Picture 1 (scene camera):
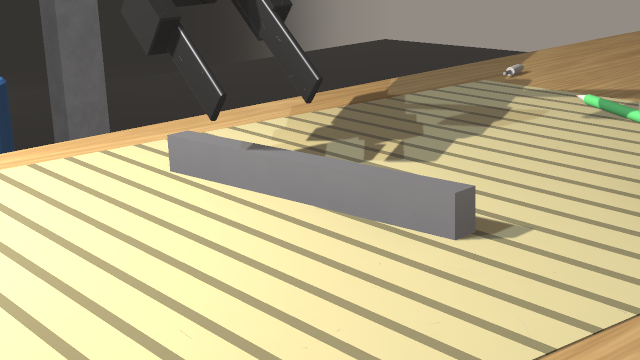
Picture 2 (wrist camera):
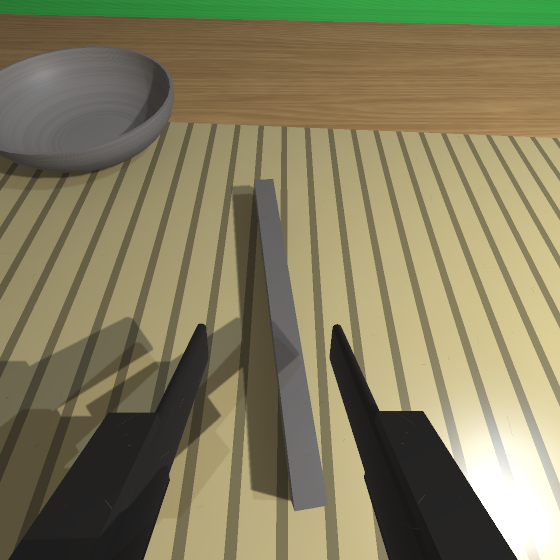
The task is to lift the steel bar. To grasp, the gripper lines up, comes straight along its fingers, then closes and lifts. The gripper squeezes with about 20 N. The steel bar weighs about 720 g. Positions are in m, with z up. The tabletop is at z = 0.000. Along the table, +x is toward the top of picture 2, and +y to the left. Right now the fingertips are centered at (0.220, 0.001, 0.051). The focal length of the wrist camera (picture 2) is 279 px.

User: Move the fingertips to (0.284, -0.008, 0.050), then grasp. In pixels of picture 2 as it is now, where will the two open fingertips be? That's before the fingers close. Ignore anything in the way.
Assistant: (234, 244) and (334, 246)

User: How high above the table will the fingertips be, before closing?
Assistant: 0.050 m

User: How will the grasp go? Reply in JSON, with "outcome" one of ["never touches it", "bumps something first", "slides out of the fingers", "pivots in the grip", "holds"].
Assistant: {"outcome": "never touches it"}

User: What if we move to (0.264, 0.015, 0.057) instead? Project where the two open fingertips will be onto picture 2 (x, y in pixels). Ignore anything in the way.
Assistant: (191, 263) and (302, 265)

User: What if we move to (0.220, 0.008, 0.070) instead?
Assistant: (183, 329) and (322, 329)
